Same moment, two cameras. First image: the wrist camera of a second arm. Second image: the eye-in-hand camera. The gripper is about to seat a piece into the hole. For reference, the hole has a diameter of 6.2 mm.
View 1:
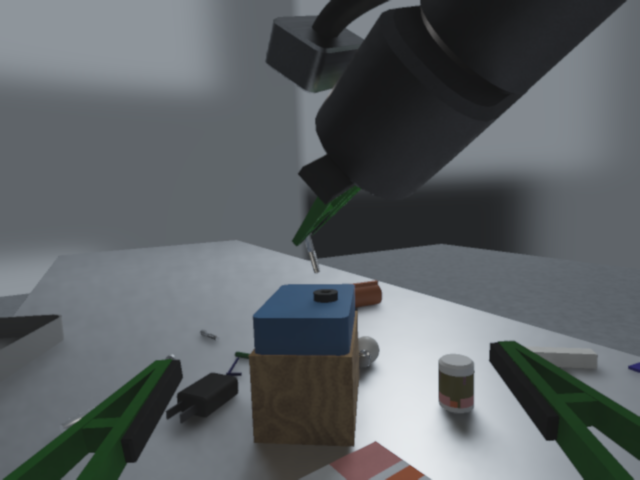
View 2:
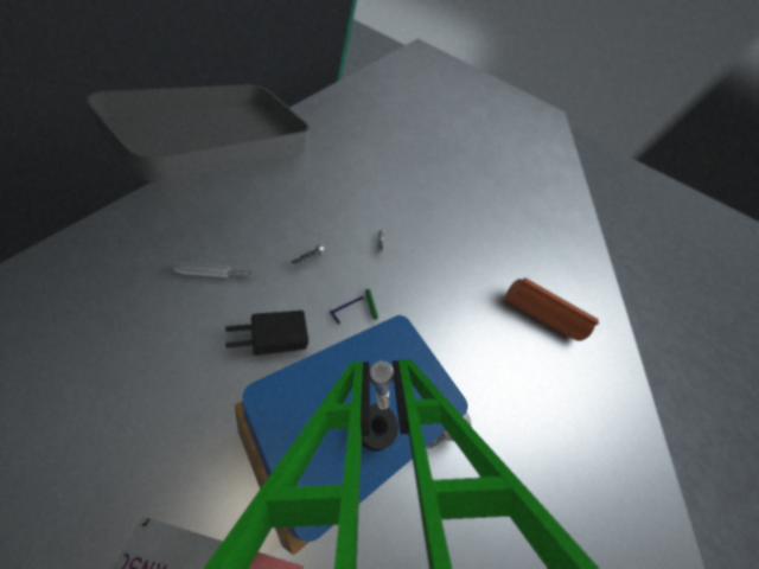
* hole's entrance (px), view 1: (325, 291)
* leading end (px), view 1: (317, 271)
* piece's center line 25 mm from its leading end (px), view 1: (308, 240)
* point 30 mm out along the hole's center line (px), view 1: (324, 250)
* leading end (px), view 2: (383, 403)
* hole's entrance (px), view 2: (378, 425)
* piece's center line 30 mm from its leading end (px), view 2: (381, 375)
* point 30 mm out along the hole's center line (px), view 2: (405, 405)
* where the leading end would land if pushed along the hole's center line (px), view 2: (372, 413)
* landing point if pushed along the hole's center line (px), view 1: (318, 291)
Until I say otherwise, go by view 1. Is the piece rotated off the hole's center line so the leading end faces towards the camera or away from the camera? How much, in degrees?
away, 15°
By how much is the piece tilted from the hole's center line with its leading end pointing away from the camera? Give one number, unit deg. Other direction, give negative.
15
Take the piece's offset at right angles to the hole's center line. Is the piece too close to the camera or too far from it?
Too far
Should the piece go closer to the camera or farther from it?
Closer
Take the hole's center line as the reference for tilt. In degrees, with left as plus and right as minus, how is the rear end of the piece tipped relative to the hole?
+13°
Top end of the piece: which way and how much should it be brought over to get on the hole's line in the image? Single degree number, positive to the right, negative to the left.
13°
